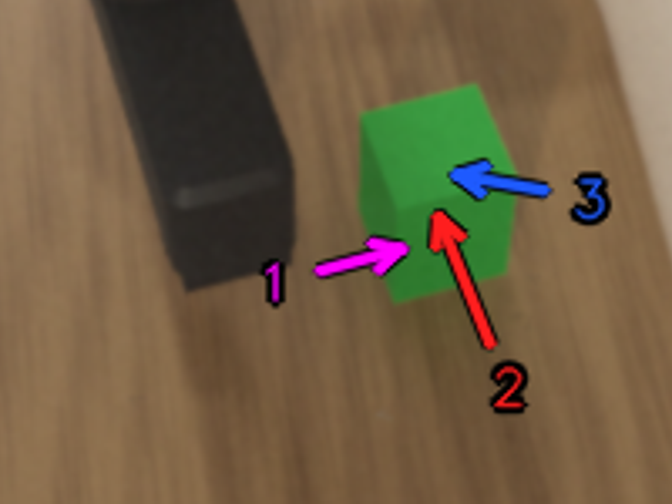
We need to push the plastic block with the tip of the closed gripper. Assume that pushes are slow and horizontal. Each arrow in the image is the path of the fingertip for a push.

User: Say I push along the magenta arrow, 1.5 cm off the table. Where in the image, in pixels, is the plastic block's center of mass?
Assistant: (434, 195)

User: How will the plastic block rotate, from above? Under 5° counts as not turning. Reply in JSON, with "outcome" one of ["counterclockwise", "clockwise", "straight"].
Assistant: {"outcome": "counterclockwise"}
